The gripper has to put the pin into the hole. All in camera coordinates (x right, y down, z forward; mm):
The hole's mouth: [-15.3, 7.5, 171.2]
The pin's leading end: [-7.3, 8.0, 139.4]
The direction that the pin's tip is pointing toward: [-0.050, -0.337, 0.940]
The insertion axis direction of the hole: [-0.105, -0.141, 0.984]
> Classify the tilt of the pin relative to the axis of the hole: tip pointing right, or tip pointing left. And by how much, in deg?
3° right
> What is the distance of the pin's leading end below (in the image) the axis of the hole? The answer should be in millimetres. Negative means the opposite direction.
-4.1
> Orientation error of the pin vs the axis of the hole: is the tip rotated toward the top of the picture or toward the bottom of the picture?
up
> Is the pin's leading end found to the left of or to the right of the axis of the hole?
right
